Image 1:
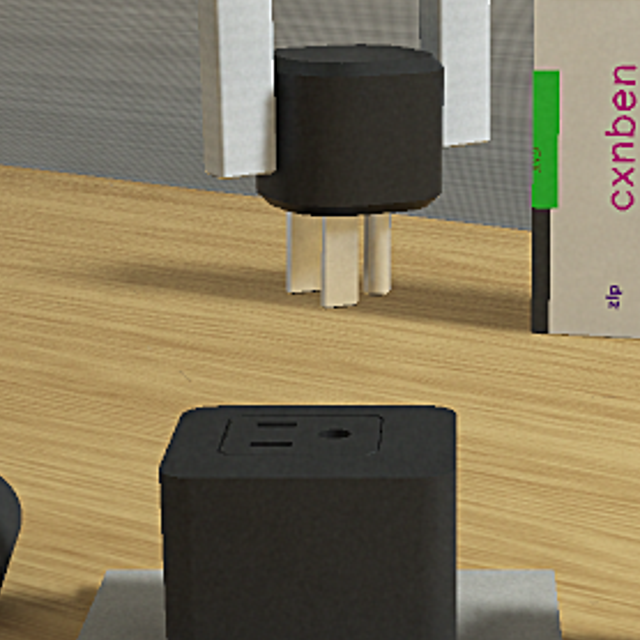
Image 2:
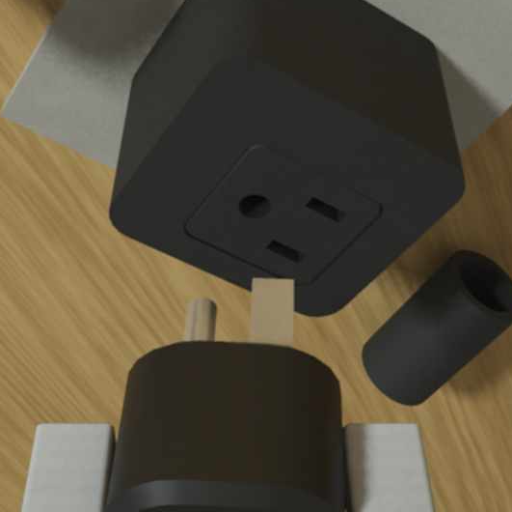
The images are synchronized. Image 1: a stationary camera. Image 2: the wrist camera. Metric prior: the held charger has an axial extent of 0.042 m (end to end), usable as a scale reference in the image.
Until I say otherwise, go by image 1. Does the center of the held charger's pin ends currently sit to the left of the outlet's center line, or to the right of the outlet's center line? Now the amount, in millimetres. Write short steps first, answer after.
Tip at [347, 296], outlet at [302, 434]
Gap along the axis ≈ 25.1 mm
Pushed straight in, it lands at [349, 434]
Its miss has a component of 47.3 px to the right
Scale that way ≈ 5.57 px/mm
Offset = 47.3 / 5.57 = 8.5 mm
Answer: 8.5 mm right
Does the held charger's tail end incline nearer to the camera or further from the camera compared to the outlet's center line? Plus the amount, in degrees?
0 degrees
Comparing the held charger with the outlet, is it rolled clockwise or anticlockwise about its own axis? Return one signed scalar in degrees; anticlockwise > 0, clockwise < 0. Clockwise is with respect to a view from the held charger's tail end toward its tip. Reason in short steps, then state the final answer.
Across its tip, its midline runs from [306, 301] to [387, 292]
Matched to the outlet, that would run from [300, 295] to [393, 297]
So it's rolled about 32° anticlockwise
Answer: 32
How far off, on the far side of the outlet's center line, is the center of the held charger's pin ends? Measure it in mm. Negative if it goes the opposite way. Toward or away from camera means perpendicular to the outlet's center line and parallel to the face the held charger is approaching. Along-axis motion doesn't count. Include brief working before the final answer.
Image 1: tip at [347, 296], outlet at [302, 434]
Image 2: tip at [239, 306], outlet at [282, 219]
Let g be the gap along the axis, d the offset away from image 1's camera, and s the offset to the right in image 1
s ≈ 8.5 mm
In image 1 it looks 23.9 mm out along the axis: 0.96 g + 0.28 d = 23.9
In image 2 it looks -6.9 mm across the axis (right is positive): -0.52 d - 0.86 s = -6.9
Solving: g = 25.1 mm, d = -0.8 mm
Answer: -0.8
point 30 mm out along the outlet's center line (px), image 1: [298, 269]
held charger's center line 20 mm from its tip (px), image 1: [348, 183]
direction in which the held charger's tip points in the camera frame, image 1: [-0.02, 0.94, 0.33]
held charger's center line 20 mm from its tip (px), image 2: [232, 410]
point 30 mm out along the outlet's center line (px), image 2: [283, 350]
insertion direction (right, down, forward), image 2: [0.03, -0.69, 0.72]
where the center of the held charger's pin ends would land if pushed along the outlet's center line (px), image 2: [242, 200]
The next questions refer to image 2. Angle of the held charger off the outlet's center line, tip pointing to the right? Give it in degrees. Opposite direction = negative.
1
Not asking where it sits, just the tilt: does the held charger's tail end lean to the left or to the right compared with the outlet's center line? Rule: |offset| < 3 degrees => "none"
none
